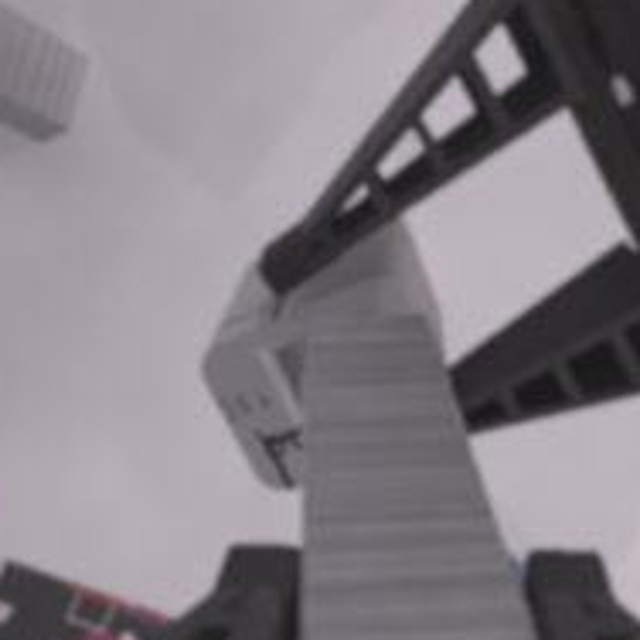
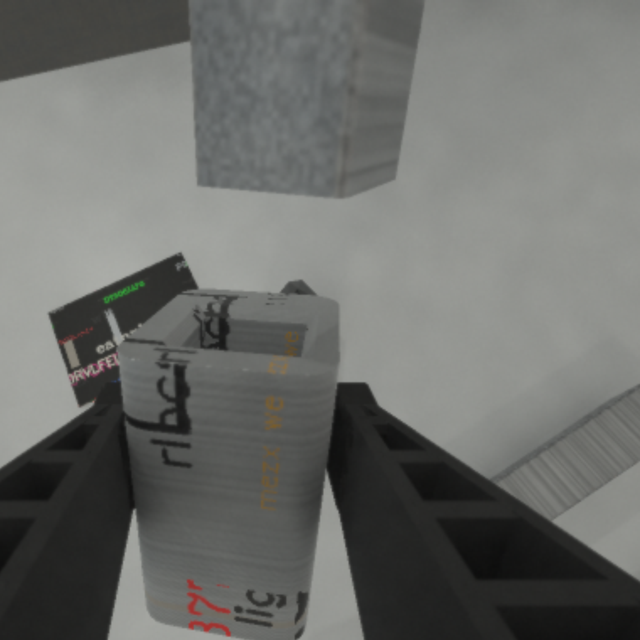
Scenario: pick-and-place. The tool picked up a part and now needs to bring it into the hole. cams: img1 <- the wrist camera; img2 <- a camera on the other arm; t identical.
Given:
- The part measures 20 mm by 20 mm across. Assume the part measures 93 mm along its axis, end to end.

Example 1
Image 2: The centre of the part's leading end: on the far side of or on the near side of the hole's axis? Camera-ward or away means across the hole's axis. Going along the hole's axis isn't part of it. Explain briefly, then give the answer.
Image 2: tip at [299, 181], hole at [247, 326]
Image 1: tip at [367, 373], hole at [339, 382]
Let g be the gap along the axis, d the offset away from image 2's camera, and s the offset to the right in image 2
s ≈ 6.9 mm
In image 2 it looks 18.8 mm out along the axis: 0.95 g + 0.32 d - 0.01 s = 18.8
In image 1 it looks 4.4 mm across the axis (right is positive): -0.79 d - 0.61 s = 4.4
Solving: g = 23.5 mm, d = -10.9 mm
Final answer: Near side

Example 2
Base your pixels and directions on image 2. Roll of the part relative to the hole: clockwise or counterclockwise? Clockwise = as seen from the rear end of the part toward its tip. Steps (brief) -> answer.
Across its tip, its midline runs from [235, 177] to [374, 187]
Matched to the hole, that would run from [224, 180] to [378, 183]
So it's rolled about 21° clockwise
Final answer: Clockwise

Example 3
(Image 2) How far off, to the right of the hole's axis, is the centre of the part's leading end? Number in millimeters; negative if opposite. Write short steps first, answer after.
Tip at [299, 181], hole at [247, 326]
Gap along the axis ≈ 23.6 mm
Pushed straight in, it lands at [287, 351]
Its miss has a component of 41.8 px right
Scale that way ≈ 6.06 px/mm
Offset = 41.8 / 6.06 = 6.9 mm
Final answer: 6.9

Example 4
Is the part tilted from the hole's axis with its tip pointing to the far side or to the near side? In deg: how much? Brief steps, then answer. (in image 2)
Tip at [299, 181]
10 mm back along its center line: [305, 89]
If it were straight, that would be at [306, 90]
The difference has a component of 1.1 px to the near side
At about 1.25 px/mm, that's 1.1 / 1.25 = 0.9 mm
Its rear end leans asin(0.9 / 10) = 5° that way, so its tip points to the far side
Final answer: Far side, 5°

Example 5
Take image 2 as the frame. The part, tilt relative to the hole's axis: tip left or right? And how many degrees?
Right, 1°
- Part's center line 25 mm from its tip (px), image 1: [376, 434]
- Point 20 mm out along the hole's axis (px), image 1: [333, 426]
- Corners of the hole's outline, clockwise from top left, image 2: [205, 307], [308, 314], [300, 352], [173, 341]
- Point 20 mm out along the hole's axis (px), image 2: [250, 203]
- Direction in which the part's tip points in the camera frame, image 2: [0.00, 0.85, 0.53]
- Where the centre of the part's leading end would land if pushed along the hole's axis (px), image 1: [371, 325]
